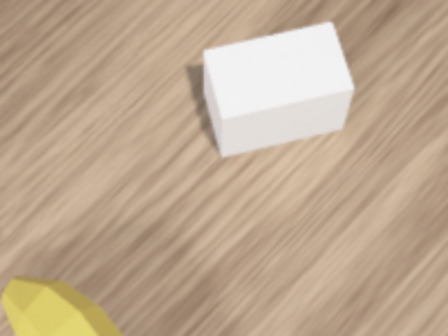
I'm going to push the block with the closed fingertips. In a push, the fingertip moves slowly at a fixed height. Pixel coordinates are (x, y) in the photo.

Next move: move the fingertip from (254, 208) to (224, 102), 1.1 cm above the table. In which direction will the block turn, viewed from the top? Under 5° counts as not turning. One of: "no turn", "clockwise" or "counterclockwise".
clockwise

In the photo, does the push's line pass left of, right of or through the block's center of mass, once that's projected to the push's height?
Left of it

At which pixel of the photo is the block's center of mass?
(275, 91)

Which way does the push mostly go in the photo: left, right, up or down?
up
